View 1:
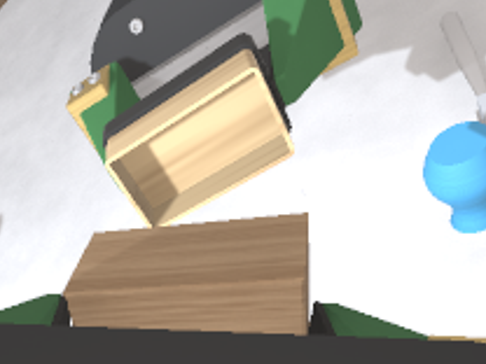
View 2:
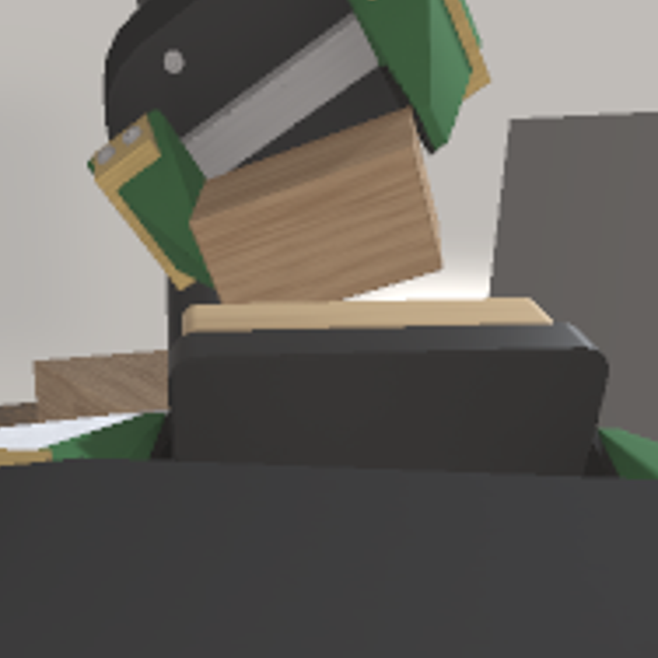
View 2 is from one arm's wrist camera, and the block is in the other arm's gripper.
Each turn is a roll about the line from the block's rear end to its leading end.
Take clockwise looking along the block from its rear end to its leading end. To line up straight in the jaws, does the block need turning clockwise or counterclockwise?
clockwise

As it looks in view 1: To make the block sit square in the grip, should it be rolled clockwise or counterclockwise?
clockwise
